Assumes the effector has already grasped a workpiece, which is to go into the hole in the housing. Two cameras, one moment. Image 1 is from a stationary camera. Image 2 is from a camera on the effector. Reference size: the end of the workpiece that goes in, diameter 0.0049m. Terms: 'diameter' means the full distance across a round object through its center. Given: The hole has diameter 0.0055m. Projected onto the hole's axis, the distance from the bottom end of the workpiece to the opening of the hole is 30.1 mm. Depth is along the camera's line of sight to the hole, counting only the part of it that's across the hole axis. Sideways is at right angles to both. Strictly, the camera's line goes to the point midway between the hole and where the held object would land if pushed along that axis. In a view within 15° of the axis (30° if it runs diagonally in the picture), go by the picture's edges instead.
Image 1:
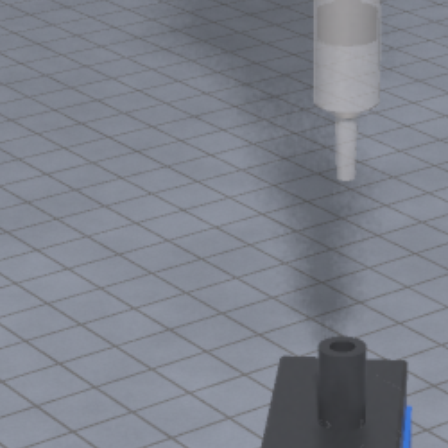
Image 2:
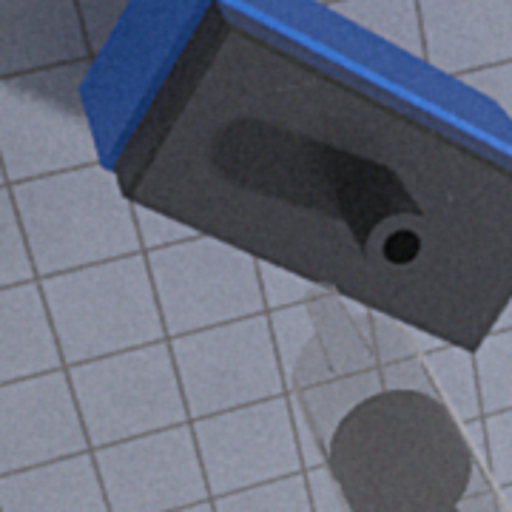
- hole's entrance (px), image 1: (342, 346)
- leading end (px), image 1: (345, 177)
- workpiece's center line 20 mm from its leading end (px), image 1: (346, 89)
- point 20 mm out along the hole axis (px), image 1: (343, 259)
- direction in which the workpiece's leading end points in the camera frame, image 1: [0.00, 0.93, 0.37]
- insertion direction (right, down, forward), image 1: [0.00, 0.93, 0.37]
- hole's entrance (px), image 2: (401, 247)
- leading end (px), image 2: (320, 297)
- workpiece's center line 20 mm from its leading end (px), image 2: (363, 385)
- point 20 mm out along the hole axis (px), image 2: (444, 315)
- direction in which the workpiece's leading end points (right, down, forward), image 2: [-0.34, -0.44, 0.83]
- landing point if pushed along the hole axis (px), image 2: (268, 190)
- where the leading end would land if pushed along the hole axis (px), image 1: (344, 305)
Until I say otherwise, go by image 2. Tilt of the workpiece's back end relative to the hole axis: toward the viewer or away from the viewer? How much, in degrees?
0°
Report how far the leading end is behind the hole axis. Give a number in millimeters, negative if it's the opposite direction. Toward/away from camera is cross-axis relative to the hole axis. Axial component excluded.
-17.3
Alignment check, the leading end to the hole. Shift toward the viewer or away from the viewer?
away
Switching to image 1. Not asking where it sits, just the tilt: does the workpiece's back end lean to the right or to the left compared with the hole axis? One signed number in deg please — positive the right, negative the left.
0
